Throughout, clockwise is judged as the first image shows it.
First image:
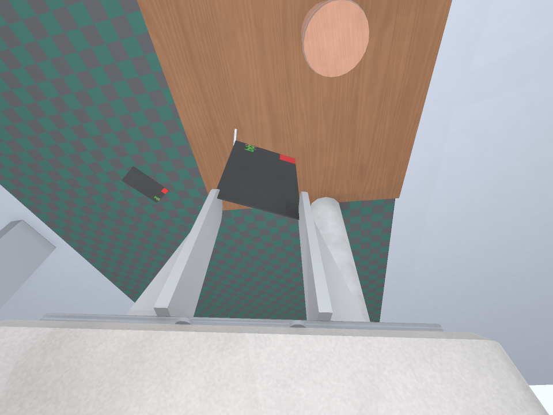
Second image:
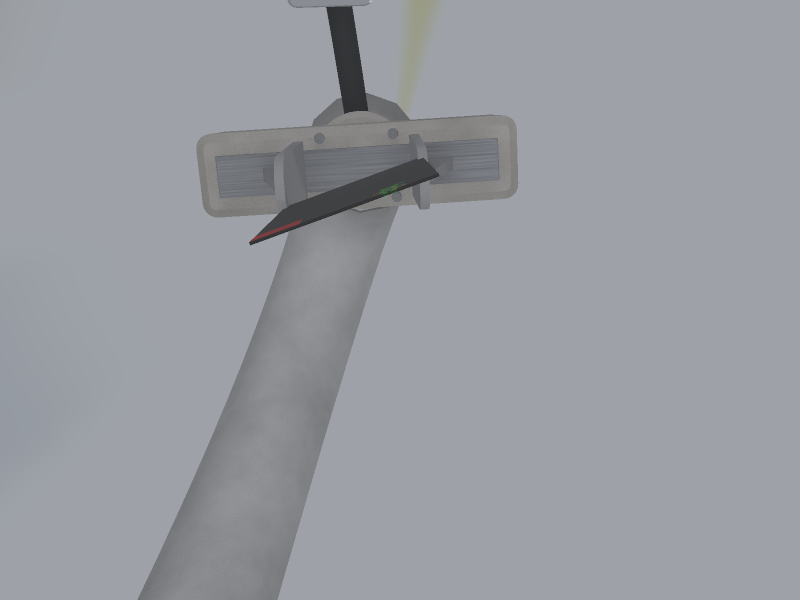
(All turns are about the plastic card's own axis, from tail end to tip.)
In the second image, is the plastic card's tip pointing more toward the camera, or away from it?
Toward

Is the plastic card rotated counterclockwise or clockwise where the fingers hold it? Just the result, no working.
Clockwise
